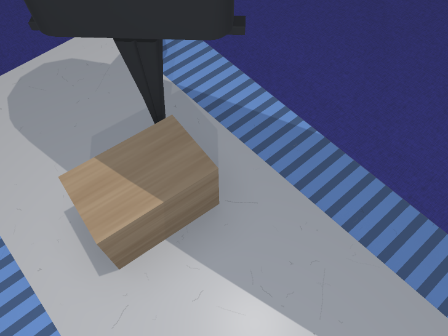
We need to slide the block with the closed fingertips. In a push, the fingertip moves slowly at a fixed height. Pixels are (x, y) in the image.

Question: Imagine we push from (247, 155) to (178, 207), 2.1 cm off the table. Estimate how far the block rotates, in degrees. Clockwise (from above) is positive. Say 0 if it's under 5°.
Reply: 23

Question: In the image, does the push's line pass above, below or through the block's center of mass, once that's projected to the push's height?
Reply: Below it

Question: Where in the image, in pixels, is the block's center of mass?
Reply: (145, 191)
